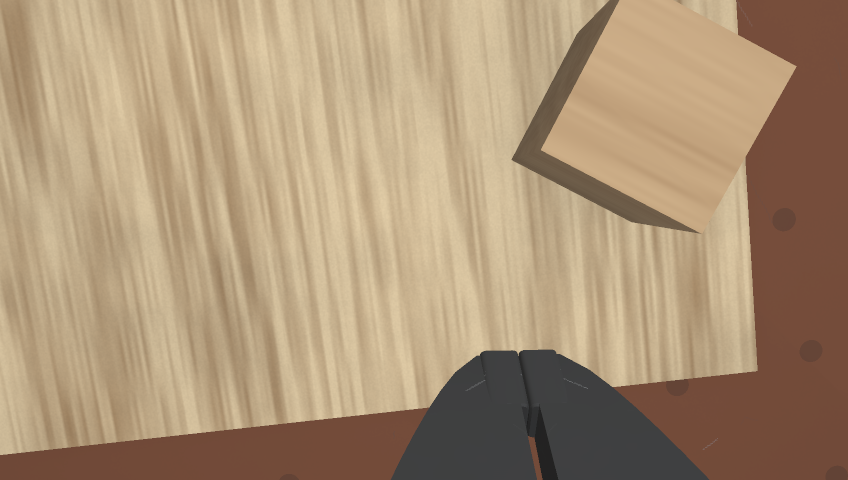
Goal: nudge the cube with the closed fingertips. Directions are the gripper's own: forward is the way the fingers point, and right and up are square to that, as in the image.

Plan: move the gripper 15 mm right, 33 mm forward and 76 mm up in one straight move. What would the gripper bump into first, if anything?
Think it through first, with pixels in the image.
Path of the gripper's tip: (516, 365) to (581, 34)
Height above the table: 38 mm to 44 mm
After 46 mm, a finger hits the cube at (594, 176).
Answer: The cube
